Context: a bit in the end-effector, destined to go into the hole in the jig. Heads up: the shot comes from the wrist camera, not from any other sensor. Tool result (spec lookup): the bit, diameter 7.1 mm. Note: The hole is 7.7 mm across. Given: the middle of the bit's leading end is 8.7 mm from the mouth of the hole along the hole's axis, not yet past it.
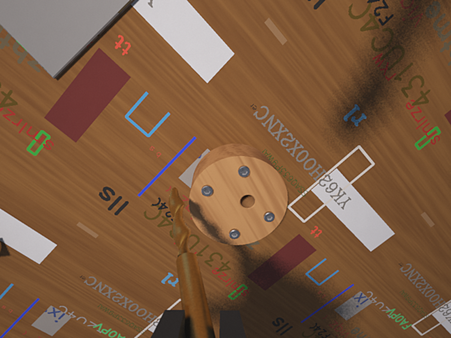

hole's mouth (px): (247, 201)
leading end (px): (175, 193)
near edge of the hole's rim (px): (247, 195)
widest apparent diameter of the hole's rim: 15 px
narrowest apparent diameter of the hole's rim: 13 px
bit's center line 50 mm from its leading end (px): (190, 283)
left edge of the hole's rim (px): (240, 202)
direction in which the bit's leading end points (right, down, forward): [-0.27, -0.45, 0.85]
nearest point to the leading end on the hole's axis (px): (250, 210)
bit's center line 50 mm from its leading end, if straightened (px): (151, 269)
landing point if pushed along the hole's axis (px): (177, 186)
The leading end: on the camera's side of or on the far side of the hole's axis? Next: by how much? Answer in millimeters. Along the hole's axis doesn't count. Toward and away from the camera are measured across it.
camera's side, 10.2 mm
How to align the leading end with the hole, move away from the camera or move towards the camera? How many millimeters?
away, 10.2 mm
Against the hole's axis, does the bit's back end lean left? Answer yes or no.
no
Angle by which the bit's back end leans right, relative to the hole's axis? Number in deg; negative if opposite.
+12.1
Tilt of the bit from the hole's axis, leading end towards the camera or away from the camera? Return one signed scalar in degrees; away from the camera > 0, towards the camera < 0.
-8.3
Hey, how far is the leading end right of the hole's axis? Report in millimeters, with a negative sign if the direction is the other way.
-35.7
